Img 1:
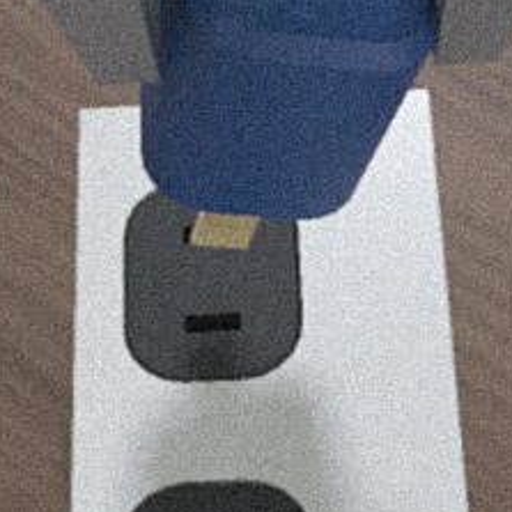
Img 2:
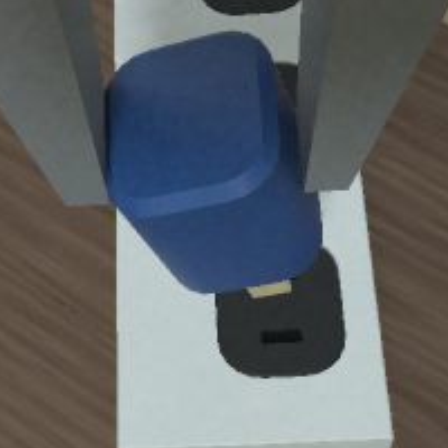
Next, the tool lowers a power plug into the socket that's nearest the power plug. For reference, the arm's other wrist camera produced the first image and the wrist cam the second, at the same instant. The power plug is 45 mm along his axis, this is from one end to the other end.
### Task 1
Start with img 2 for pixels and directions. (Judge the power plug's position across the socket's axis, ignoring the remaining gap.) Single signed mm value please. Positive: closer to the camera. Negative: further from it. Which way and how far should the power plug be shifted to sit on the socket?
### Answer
-1
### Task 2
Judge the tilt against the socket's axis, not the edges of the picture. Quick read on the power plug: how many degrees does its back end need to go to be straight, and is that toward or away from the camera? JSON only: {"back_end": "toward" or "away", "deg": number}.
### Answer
{"back_end": "away", "deg": 6}
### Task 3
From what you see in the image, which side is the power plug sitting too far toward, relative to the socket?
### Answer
The left
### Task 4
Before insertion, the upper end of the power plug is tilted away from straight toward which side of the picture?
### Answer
Left
